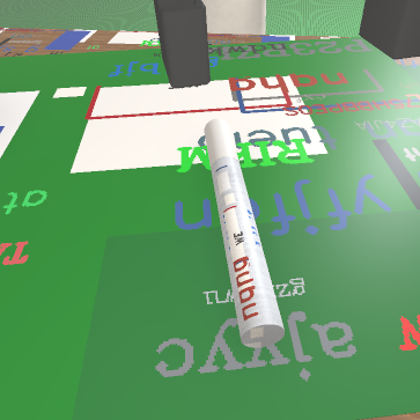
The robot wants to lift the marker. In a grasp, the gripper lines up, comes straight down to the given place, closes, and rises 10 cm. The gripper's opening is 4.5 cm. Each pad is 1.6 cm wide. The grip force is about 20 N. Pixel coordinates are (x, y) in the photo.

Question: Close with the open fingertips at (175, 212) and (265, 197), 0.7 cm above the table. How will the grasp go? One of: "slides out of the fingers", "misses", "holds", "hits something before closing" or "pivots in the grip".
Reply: holds
